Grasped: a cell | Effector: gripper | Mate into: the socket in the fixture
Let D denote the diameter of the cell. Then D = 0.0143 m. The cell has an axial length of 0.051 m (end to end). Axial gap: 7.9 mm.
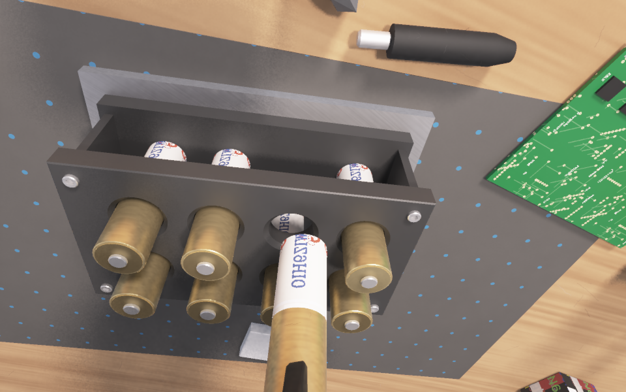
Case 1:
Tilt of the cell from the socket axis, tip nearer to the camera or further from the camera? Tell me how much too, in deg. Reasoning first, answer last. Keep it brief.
Tip at (303, 249)
30 mm back along its center line: (298, 340)
If it were straight, that would be at (302, 340)
The difference has a component of 0.7 px further from the camera
At about 2.04 px/mm, that's 0.7 / 2.04 = 0.3 mm
Its rear end leans asin(0.3 / 30) = 1° that way, so its tip points nearer to the camera
Answer: 1 degree nearer
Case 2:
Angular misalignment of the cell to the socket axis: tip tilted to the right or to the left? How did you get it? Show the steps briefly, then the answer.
Tip at (303, 249)
30 mm back along its center line: (298, 340)
If it were straight, that would be at (302, 340)
The difference has a component of 4.3 px to the left
At about 3.99 px/mm, that's 4.3 / 3.99 = 1.1 mm
Its rear end leans asin(1.1 / 30) = 2° that way, so its tip points to the right
Answer: Right
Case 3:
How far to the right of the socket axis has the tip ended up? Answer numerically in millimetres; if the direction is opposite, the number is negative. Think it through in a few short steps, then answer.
Tip at (303, 249), socket at (290, 233)
Gap along the axis ≈ 7.9 mm
Pushed straight in, it lands at (303, 230)
Its miss has a component of 12.9 px to the right
Scale that way ≈ 3.07 px/mm
Offset = 12.9 / 3.07 = 4.2 mm
Answer: 4.2
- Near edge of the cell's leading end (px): (304, 233)
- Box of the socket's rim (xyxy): [268, 217, 313, 248]
